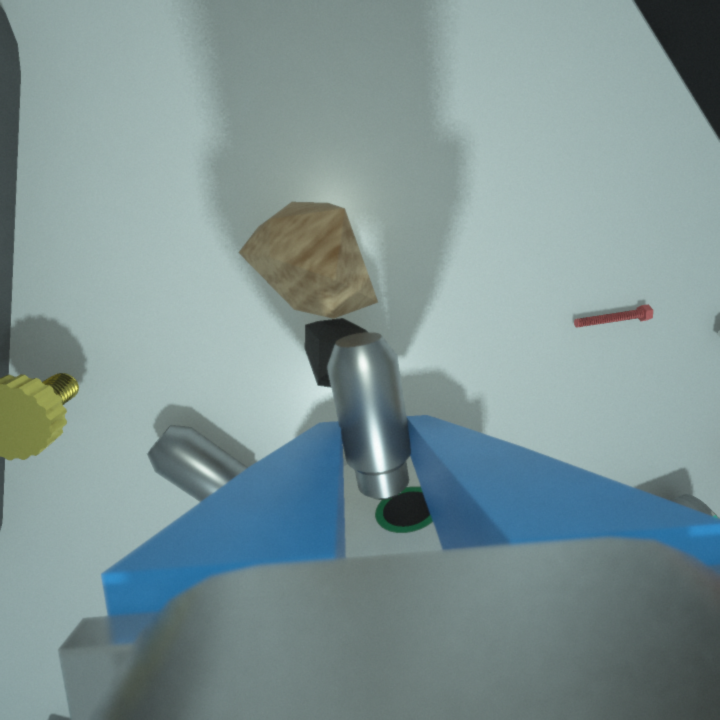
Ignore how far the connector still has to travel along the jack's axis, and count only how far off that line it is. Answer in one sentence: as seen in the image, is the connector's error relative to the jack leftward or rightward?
Its error is leftward.
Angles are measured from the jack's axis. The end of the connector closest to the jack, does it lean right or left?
It leans left.
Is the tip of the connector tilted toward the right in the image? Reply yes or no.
no
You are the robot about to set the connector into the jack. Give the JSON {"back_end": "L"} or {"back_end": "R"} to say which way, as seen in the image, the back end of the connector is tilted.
{"back_end": "R"}
